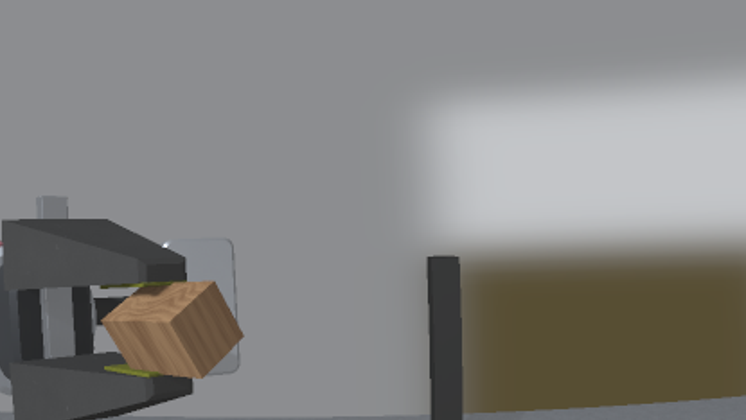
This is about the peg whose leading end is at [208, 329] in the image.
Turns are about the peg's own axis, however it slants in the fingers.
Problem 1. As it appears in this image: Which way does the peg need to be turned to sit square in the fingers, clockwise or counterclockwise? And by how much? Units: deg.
clockwise, 32°
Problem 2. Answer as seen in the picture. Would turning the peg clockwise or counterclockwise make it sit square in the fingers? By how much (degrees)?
clockwise, 32°
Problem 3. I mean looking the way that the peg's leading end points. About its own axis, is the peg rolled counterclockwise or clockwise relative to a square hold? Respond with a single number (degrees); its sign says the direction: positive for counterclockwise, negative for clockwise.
-32
